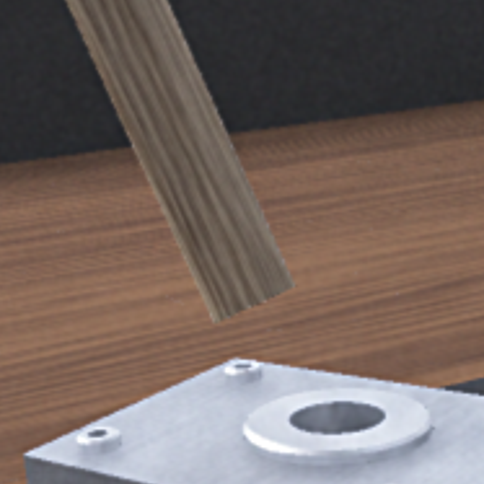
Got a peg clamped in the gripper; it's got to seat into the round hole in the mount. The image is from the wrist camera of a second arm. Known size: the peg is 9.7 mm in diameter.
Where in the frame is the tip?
(255, 305)
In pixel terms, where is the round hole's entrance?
(337, 417)
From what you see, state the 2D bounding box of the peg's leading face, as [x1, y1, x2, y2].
[214, 286, 295, 323]
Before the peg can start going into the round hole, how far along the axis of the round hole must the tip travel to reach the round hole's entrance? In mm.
9.4 mm
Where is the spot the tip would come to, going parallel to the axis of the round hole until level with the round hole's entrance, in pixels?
(260, 388)
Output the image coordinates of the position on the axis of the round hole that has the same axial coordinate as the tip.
(333, 328)
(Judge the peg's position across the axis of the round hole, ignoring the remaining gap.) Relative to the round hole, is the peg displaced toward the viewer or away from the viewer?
Away from the viewer
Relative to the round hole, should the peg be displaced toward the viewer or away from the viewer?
Toward the viewer
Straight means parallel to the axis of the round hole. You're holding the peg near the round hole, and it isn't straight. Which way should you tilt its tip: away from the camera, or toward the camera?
away
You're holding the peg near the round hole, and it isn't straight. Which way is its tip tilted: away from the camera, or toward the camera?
toward
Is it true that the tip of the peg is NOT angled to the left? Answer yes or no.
yes
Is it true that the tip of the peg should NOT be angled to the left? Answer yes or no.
no
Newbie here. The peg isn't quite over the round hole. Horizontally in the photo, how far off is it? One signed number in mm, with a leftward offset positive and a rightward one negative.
+7.9 mm
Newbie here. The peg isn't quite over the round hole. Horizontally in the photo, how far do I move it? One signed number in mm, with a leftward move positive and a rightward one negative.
-7.9 mm
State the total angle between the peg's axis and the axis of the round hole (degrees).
25°
